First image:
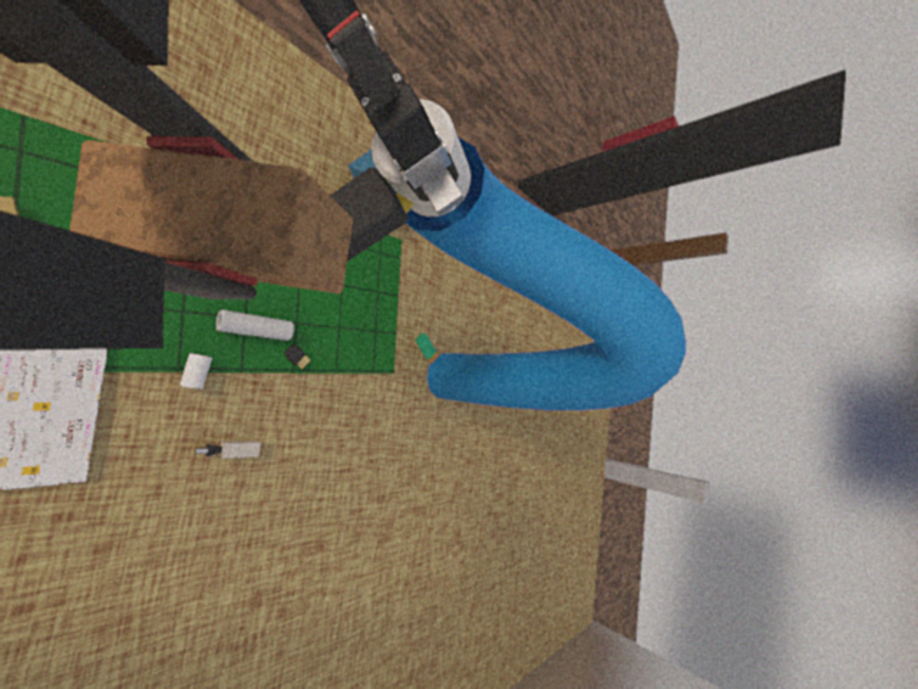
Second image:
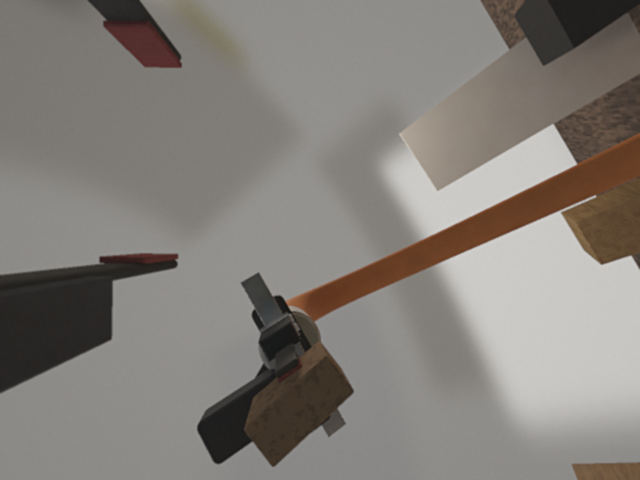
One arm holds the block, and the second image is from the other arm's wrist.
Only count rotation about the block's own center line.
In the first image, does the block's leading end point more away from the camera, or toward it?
Away
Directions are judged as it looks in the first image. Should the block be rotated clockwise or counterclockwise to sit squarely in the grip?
Counterclockwise
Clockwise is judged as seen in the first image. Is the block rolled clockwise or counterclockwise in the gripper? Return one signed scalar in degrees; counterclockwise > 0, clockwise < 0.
-8
